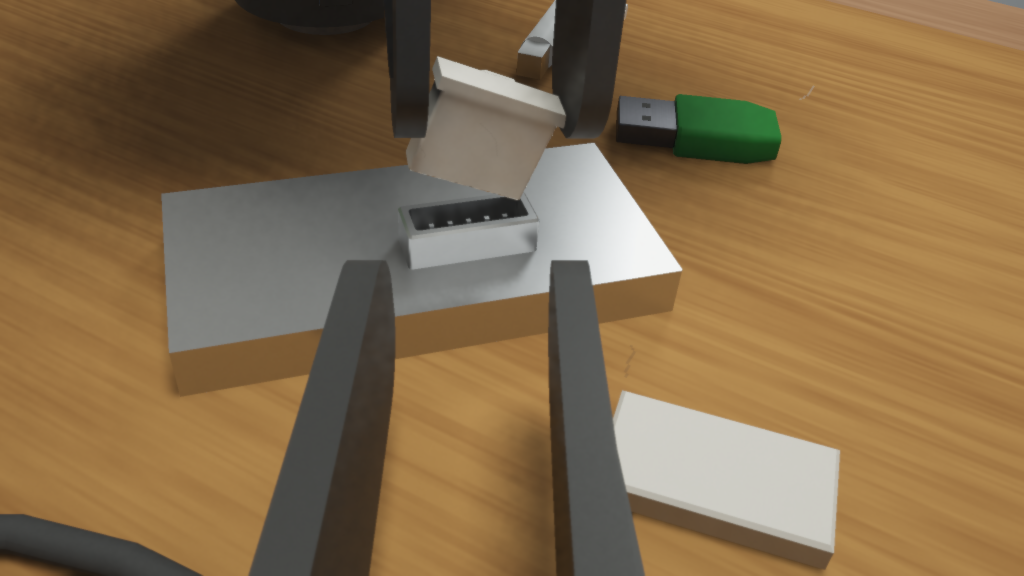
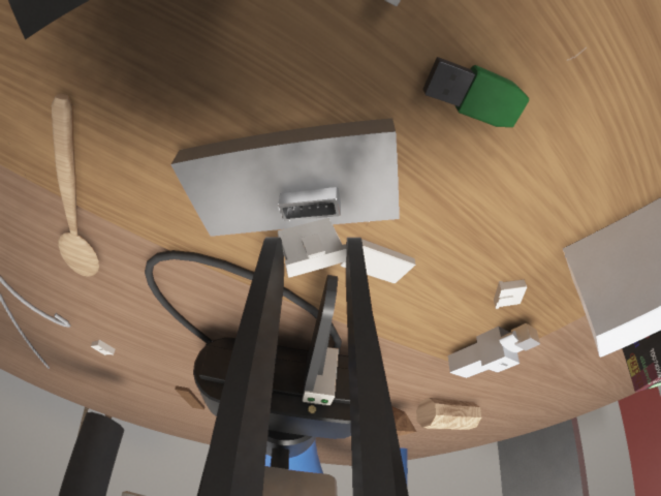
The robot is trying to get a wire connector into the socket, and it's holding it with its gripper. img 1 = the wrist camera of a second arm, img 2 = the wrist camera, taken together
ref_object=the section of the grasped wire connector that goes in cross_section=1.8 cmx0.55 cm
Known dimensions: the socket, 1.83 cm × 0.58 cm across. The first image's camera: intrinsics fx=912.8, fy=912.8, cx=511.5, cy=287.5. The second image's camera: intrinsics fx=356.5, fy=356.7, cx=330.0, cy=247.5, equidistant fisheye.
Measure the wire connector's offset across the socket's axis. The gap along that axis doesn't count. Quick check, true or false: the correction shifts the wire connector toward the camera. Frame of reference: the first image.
False
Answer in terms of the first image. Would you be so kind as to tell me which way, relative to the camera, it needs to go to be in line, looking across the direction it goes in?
Away from the camera
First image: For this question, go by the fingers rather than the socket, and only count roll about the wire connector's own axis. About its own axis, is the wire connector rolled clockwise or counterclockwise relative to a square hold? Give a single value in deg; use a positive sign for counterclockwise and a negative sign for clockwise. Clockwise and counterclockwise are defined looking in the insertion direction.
2
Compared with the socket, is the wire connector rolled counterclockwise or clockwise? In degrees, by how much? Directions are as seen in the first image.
clockwise, 8°
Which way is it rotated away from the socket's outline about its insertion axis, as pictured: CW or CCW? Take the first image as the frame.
CW
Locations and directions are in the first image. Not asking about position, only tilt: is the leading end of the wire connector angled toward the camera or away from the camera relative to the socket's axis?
toward
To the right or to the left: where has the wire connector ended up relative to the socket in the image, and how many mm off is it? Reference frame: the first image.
To the left, 1.1 mm
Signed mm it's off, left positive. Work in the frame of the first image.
1.1 mm
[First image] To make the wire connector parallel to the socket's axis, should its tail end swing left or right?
left
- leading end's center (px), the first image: (462, 176)
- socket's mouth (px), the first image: (468, 212)
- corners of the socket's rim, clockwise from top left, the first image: (407, 209), (518, 194), (529, 215), (415, 231)
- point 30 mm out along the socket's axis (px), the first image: (475, 33)
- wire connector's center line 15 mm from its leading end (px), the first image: (502, 90)
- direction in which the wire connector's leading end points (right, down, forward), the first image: [-0.40, 0.75, 0.53]
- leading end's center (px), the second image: (304, 229)
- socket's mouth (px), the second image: (309, 211)
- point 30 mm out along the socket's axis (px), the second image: (302, 282)
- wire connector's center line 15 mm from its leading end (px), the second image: (317, 261)
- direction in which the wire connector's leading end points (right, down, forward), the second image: [-0.32, -0.70, 0.64]
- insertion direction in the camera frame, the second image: [0.03, -0.76, 0.64]
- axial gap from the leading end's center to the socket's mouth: 7.6 mm
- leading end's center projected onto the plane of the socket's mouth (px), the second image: (305, 213)
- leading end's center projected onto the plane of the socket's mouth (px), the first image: (461, 217)
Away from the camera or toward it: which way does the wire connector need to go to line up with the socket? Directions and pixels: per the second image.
toward
